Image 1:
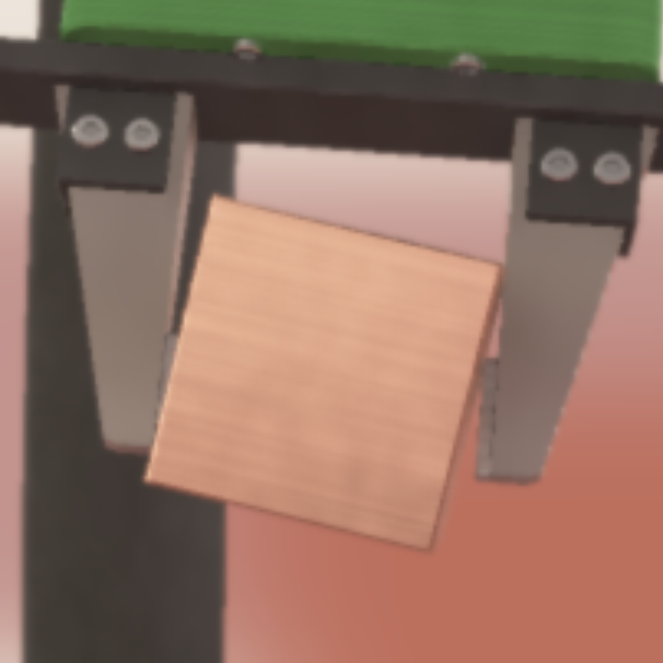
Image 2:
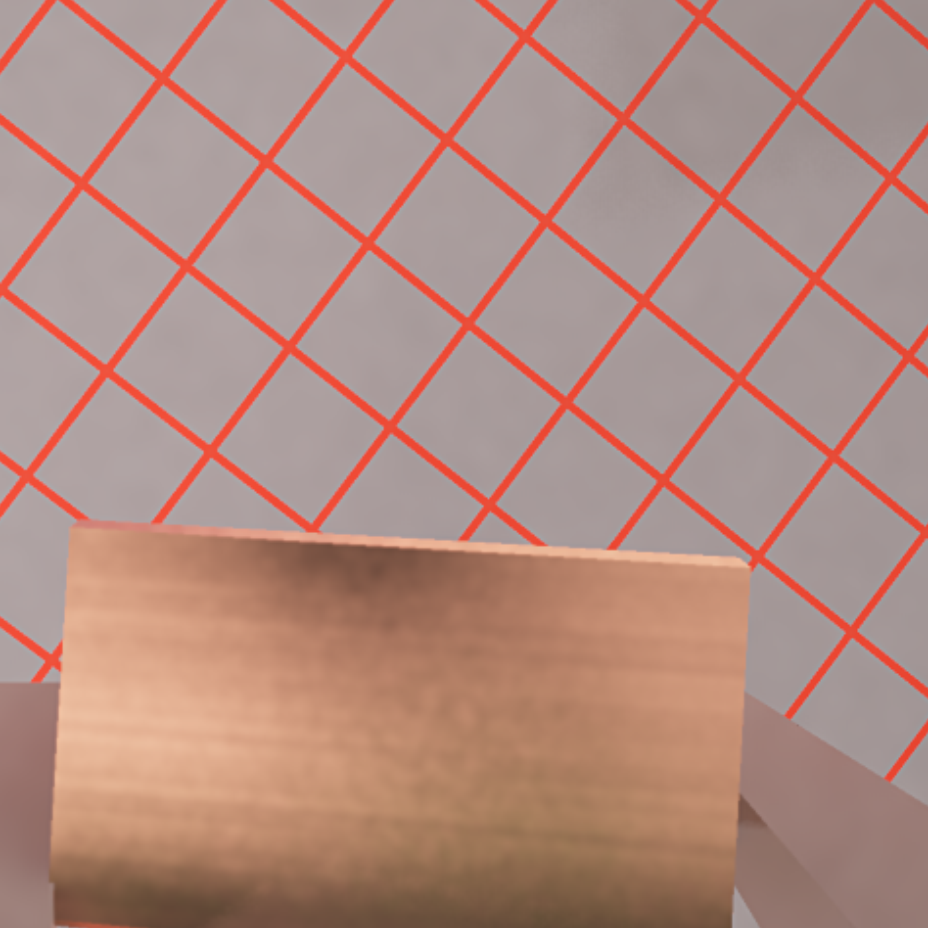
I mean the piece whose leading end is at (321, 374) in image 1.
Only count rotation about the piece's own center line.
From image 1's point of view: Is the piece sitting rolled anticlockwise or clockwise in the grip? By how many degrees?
9.1° clockwise

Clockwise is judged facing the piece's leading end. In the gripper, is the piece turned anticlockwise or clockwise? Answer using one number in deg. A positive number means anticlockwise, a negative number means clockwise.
-9.1

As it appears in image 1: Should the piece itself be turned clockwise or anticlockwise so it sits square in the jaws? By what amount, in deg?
9.1° anticlockwise

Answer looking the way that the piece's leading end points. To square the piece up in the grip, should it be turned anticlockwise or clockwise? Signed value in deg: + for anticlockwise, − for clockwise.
-9.1
